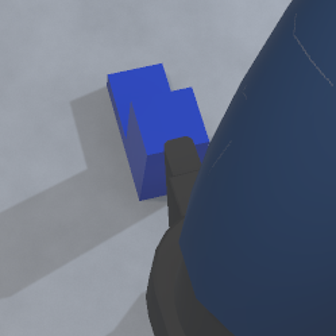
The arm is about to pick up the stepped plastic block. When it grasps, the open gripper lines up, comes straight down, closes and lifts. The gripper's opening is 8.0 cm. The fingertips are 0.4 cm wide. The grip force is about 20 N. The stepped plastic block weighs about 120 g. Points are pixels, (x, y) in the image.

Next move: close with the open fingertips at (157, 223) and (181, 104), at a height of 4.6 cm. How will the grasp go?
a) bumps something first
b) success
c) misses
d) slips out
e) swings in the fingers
b
